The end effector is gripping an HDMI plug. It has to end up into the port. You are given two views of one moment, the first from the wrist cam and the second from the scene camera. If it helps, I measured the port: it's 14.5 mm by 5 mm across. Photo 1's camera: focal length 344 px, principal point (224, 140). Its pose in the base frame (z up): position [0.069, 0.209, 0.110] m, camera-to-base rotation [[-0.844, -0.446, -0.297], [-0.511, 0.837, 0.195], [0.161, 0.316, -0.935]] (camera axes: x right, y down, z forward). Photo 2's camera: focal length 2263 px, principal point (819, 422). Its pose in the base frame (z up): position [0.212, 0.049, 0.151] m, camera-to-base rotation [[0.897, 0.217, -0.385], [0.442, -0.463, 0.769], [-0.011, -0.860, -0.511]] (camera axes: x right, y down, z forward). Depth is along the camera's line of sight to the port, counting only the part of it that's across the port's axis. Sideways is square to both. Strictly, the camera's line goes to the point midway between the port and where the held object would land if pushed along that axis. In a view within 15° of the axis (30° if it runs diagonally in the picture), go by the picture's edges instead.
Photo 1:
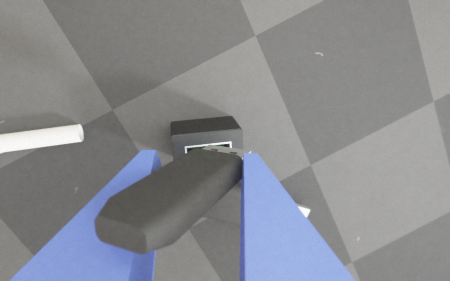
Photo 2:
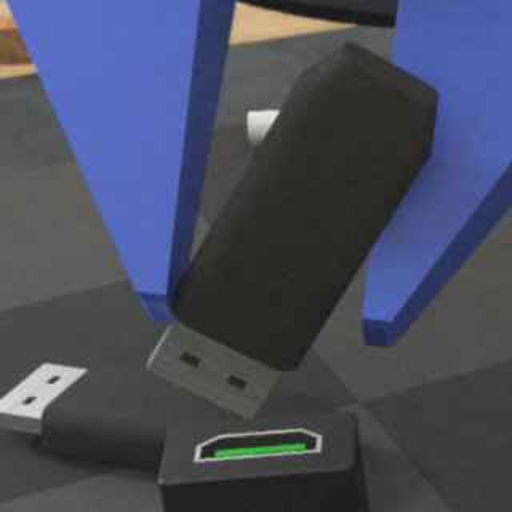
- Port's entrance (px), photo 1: (208, 152)
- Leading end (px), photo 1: (229, 154)
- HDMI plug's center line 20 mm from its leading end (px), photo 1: (197, 177)
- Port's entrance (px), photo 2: (259, 444)
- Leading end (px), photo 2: (201, 387)
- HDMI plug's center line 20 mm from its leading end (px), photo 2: (275, 264)
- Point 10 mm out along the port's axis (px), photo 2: (248, 376)
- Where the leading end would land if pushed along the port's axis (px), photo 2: (213, 459)
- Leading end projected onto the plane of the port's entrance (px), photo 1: (224, 143)
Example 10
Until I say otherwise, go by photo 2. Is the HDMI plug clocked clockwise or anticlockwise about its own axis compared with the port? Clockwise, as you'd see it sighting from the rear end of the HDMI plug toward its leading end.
Clockwise
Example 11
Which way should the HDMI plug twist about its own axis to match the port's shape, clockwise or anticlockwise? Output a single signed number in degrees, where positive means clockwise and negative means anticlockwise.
-3
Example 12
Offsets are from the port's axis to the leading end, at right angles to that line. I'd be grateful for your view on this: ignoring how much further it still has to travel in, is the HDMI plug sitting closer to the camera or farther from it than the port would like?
closer
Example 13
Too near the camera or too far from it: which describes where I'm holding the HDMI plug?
Too near the camera.
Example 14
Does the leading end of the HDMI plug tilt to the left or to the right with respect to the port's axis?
Left
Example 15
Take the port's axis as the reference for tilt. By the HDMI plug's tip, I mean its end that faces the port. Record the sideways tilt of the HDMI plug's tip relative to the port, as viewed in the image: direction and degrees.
Left, 33°
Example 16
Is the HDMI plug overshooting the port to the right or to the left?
left
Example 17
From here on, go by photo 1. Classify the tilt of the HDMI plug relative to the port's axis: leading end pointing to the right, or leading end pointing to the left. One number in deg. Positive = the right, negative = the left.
31
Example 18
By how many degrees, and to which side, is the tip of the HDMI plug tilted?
31° to the right
